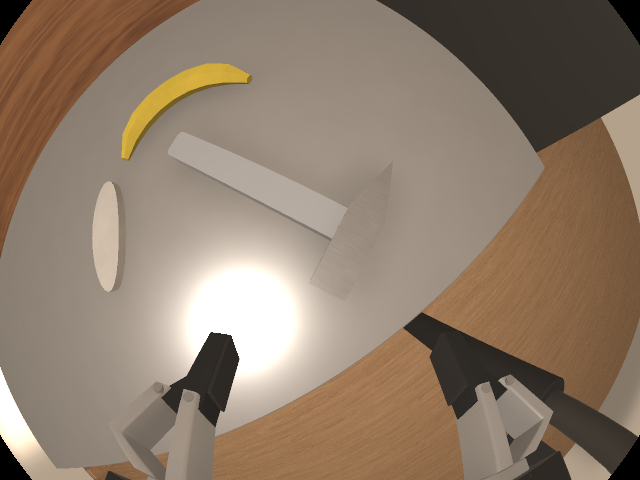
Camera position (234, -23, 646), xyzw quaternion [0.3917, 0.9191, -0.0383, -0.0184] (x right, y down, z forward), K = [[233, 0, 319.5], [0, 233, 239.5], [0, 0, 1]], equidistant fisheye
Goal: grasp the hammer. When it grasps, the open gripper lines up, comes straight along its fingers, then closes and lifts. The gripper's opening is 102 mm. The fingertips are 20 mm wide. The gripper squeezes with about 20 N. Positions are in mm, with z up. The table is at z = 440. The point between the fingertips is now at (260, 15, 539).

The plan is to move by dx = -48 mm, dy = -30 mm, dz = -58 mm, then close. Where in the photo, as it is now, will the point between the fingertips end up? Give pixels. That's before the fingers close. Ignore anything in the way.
(348, 246)

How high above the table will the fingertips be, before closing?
40 mm

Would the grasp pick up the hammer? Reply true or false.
false

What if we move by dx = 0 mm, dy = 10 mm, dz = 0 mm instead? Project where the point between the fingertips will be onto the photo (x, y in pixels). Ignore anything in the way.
(353, 364)

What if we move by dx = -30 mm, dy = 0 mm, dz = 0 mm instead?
(382, 308)

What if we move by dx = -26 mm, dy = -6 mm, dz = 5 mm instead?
(369, 307)

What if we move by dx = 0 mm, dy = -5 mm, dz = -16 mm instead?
(329, 335)
